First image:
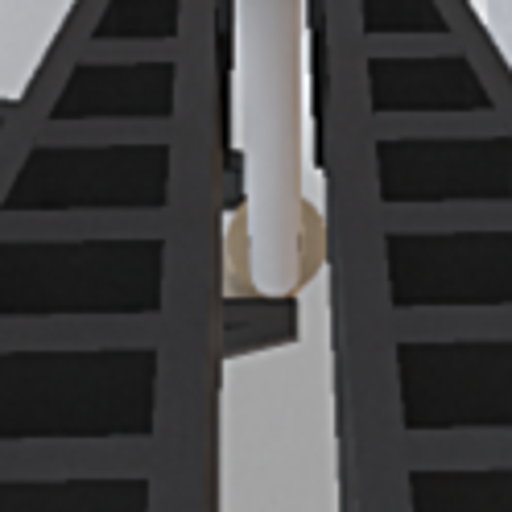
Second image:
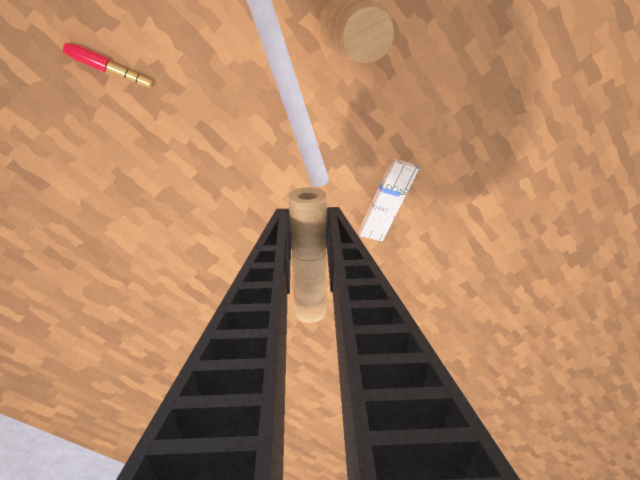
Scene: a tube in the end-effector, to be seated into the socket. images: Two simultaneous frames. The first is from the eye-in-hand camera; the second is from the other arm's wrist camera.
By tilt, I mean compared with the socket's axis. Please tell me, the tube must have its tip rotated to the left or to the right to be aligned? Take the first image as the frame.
To the left.
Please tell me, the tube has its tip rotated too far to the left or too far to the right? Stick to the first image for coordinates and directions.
Too far to the right.
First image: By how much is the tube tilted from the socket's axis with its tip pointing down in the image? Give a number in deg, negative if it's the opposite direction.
+16
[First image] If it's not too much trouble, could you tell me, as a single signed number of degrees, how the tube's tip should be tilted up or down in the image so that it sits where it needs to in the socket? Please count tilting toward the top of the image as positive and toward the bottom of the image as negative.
+16°
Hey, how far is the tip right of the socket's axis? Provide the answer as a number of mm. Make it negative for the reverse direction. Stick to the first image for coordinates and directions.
-0.7
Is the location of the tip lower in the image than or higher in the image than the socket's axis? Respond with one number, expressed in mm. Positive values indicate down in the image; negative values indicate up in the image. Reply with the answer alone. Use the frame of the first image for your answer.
+4.8
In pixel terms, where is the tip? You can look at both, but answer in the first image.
(275, 272)
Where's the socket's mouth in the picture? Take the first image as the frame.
(277, 240)
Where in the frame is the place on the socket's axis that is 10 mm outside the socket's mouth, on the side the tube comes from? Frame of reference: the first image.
(283, 231)
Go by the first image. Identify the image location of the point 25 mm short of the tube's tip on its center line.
(273, 194)
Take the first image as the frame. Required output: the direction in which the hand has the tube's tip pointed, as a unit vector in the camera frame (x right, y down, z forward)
[0.00, 0.56, 0.83]
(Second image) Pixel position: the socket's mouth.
(307, 195)
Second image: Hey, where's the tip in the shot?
(320, 182)
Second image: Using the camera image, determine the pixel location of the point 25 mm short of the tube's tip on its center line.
(298, 118)
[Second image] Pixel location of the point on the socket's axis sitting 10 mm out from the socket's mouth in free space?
(306, 169)
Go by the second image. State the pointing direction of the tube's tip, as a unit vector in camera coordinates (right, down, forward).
[0.29, 0.78, 0.55]
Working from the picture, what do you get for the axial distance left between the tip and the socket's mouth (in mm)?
5.4
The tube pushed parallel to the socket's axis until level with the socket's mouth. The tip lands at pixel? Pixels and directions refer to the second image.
(320, 195)
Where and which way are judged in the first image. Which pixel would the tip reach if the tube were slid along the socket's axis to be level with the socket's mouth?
(272, 276)
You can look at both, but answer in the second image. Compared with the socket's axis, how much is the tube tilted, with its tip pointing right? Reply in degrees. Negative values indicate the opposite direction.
+16
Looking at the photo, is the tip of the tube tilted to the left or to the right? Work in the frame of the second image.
To the right.
